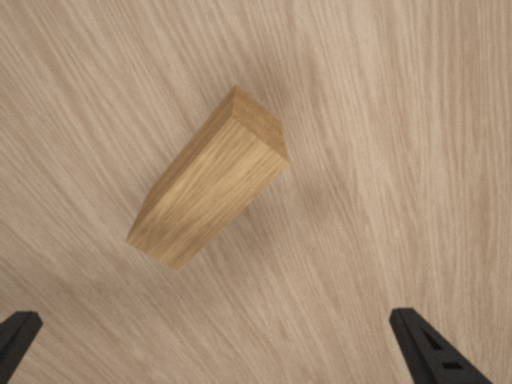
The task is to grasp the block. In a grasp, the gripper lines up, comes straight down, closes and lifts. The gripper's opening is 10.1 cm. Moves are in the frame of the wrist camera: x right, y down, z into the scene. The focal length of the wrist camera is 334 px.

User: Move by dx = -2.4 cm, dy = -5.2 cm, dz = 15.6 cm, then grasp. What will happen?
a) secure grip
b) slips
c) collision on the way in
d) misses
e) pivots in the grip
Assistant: a

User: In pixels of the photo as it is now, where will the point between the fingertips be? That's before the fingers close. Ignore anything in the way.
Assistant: (209, 170)

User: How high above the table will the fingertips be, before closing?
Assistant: 2.3 cm

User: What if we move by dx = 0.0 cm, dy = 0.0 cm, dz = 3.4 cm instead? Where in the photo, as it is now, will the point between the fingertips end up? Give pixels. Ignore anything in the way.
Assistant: (227, 283)

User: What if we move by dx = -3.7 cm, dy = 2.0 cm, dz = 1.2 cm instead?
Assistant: (107, 363)
